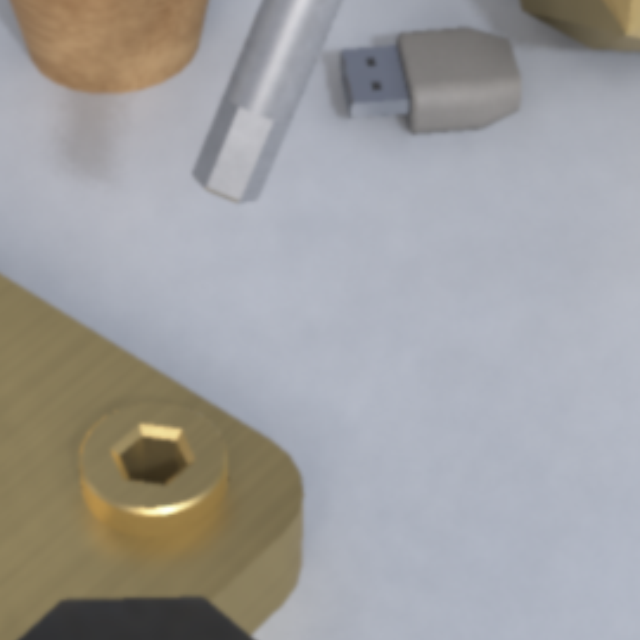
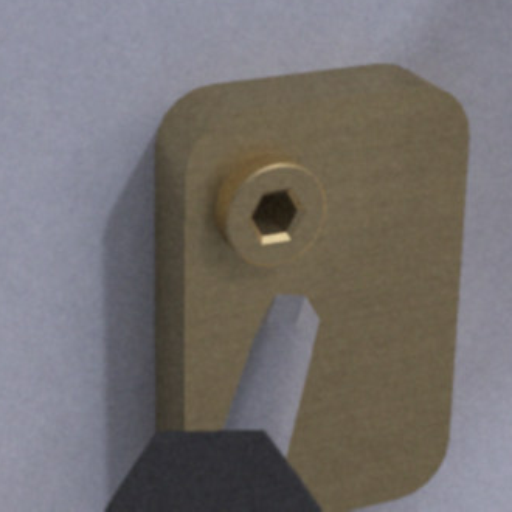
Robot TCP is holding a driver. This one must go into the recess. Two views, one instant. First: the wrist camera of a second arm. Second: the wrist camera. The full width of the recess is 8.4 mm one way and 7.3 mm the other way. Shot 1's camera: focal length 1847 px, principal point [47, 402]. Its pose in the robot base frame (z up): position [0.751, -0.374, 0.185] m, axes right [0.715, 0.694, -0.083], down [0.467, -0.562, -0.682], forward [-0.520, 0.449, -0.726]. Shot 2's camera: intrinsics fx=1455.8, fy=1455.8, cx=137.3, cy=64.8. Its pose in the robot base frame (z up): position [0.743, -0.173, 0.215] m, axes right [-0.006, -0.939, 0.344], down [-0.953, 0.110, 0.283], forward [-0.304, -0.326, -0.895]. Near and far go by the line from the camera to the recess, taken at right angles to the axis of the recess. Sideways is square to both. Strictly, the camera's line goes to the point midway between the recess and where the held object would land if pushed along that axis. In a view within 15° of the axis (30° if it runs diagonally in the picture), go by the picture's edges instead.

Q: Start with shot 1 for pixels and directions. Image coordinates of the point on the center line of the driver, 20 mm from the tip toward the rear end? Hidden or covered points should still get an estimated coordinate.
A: [293, 20]

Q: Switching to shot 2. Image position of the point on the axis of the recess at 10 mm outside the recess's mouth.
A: [304, 240]

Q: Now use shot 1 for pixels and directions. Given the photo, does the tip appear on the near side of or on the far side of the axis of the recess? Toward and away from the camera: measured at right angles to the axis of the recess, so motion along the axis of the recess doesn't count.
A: far side

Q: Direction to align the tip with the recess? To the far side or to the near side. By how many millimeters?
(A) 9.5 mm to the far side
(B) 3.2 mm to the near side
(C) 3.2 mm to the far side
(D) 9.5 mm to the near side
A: D

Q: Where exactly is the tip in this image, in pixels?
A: [223, 190]

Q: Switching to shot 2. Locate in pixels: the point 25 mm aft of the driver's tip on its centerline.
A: [266, 402]

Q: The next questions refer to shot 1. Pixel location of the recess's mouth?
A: [152, 454]

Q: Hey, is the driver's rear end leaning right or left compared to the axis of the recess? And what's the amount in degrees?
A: right, 24°

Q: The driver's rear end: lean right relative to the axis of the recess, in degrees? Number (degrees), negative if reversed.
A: 24

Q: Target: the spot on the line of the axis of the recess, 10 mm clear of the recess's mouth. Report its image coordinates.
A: [149, 397]

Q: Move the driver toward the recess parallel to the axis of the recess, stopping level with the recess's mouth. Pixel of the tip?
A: [226, 393]

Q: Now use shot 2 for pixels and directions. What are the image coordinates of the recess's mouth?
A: [277, 216]

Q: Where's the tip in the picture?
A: [291, 316]

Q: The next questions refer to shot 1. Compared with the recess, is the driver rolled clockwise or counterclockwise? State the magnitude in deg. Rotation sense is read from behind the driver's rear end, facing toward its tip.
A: counterclockwise, 2°

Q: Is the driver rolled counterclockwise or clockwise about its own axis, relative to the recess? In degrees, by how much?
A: counterclockwise, 2°

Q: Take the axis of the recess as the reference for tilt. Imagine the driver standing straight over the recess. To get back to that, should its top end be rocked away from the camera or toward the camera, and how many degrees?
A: Toward the camera, 24 degrees.

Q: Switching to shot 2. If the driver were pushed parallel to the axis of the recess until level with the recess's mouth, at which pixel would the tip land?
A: [201, 226]

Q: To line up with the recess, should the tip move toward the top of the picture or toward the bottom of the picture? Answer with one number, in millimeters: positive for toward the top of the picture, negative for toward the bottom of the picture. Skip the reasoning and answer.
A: 9.5

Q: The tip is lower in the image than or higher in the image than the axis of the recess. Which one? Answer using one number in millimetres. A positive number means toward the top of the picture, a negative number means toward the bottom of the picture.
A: -9.5

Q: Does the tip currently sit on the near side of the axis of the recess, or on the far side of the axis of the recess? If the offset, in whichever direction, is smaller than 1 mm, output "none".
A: near side
